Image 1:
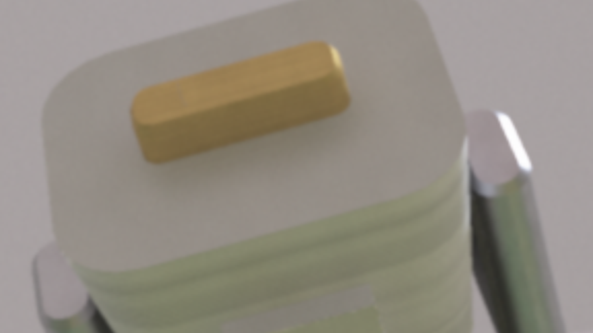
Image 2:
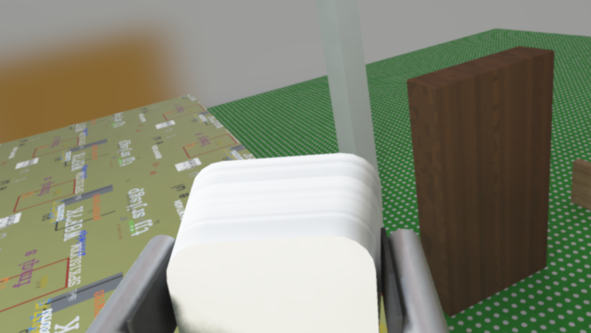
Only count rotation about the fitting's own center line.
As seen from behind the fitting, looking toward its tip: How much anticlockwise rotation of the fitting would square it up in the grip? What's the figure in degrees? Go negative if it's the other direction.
-2
